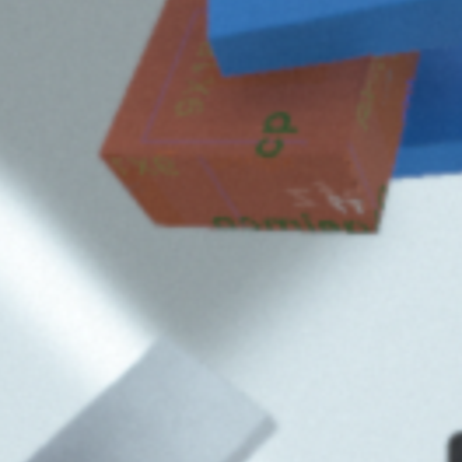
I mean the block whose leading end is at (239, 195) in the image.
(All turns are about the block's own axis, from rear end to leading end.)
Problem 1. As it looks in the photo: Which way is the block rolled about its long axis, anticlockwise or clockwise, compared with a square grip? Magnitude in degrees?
9° anticlockwise
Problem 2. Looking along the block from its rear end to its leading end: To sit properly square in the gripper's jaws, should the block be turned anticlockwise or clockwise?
Anticlockwise
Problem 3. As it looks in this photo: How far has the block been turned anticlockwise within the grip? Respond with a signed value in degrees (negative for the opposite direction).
9
